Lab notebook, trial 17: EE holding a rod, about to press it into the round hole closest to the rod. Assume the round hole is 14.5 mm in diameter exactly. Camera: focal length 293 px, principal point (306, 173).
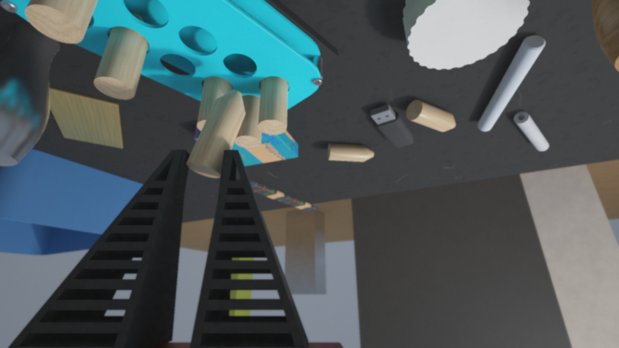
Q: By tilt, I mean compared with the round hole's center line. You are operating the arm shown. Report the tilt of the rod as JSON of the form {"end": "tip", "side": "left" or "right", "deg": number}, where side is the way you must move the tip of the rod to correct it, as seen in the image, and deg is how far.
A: {"end": "tip", "side": "left", "deg": 13.8}

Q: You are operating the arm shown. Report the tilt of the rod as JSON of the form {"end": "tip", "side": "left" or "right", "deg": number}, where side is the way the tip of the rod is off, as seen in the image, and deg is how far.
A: {"end": "tip", "side": "right", "deg": 13.8}

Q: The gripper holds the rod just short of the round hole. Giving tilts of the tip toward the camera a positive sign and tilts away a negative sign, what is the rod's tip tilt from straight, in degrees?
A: +4.1°
